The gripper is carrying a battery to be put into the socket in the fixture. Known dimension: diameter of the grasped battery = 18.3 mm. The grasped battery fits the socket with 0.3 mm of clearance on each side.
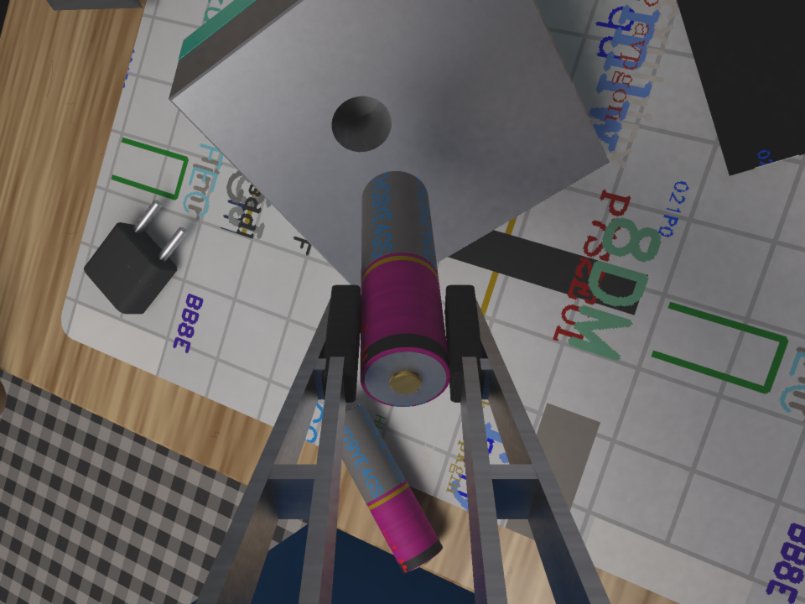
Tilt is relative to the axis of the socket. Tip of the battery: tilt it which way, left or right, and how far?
6.3° to the left
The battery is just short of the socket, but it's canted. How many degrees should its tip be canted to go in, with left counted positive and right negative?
+6.3°
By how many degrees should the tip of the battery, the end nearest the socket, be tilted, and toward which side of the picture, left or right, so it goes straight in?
6.3° to the left
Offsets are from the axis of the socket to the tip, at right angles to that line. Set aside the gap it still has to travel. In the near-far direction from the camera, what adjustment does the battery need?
Move it nearer the camera.
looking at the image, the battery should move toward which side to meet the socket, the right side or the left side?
the left side
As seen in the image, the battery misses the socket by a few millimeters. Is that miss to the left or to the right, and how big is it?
To the right, 4.3 mm
